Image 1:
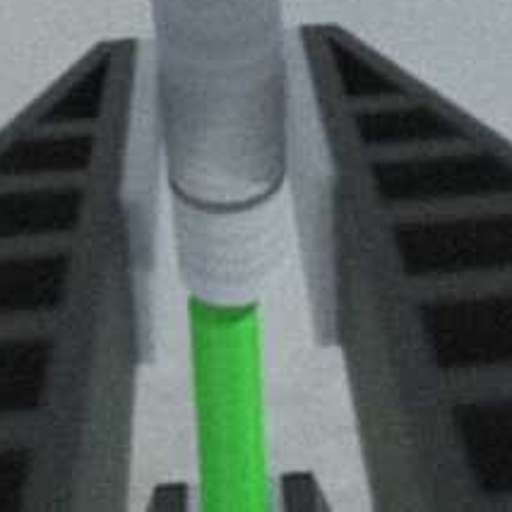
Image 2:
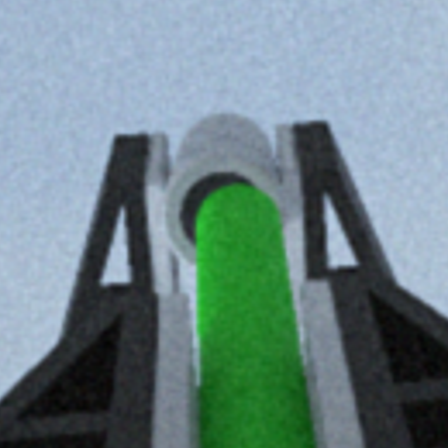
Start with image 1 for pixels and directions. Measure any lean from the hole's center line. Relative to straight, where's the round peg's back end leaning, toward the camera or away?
It's leaning toward the camera.
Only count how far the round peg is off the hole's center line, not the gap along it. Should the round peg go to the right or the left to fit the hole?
It should go to the right.
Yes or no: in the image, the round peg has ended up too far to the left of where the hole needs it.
Yes
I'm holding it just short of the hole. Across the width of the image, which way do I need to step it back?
To the right.
